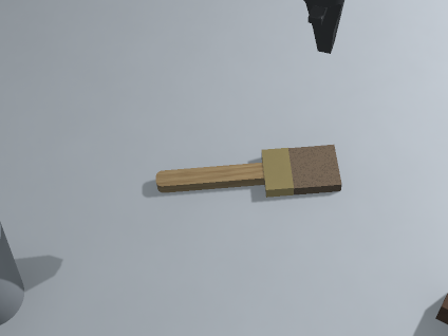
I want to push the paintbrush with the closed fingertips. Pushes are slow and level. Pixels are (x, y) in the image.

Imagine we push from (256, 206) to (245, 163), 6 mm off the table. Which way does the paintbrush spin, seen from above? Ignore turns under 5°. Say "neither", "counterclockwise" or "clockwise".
clockwise
